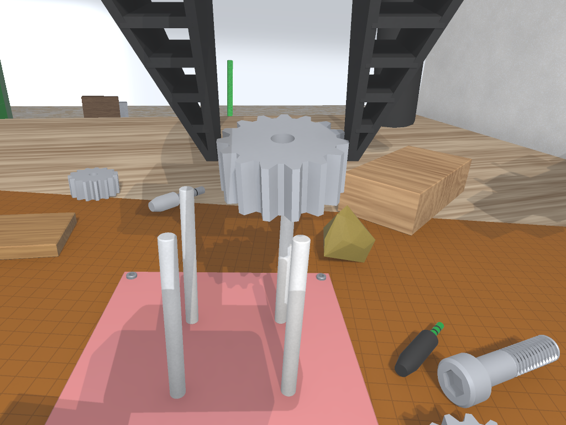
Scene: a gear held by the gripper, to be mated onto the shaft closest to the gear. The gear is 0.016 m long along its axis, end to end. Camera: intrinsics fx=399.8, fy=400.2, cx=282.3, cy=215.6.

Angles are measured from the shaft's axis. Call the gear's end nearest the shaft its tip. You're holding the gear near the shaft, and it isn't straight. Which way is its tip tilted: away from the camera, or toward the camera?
away

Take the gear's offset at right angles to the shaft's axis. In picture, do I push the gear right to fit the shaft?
Yes

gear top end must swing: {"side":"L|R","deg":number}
{"side":"R","deg":3}

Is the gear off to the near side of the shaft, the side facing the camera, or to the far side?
far

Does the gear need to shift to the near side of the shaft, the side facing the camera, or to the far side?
near

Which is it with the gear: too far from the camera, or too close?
Too far from the camera, 1.8 mm.
